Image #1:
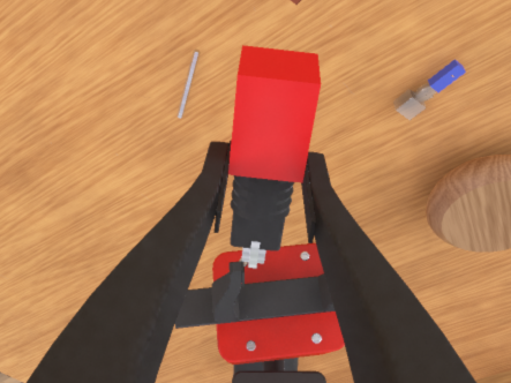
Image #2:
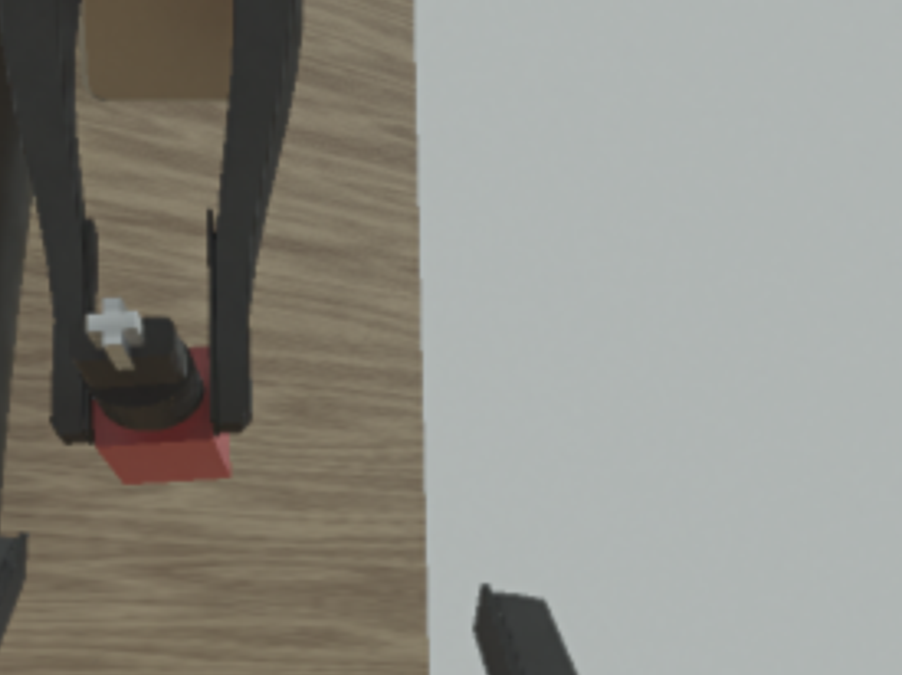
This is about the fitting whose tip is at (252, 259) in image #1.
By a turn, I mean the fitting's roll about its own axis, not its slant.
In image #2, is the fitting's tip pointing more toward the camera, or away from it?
Toward
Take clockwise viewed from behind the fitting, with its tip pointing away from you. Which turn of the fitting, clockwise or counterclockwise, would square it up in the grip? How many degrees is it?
0°
